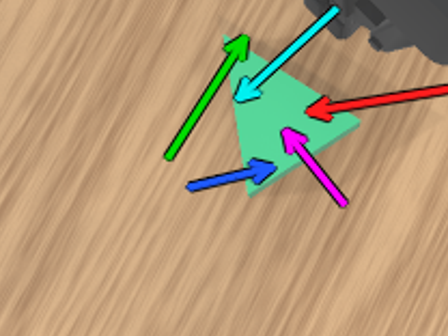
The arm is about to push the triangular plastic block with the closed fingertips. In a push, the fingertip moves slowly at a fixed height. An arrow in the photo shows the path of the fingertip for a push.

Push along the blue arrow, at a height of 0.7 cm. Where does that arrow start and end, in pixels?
From [190, 187] to [271, 167]

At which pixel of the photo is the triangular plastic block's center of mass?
[277, 119]

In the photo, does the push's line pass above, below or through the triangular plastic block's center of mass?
Below it

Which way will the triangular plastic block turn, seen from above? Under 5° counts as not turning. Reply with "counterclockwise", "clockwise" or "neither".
counterclockwise
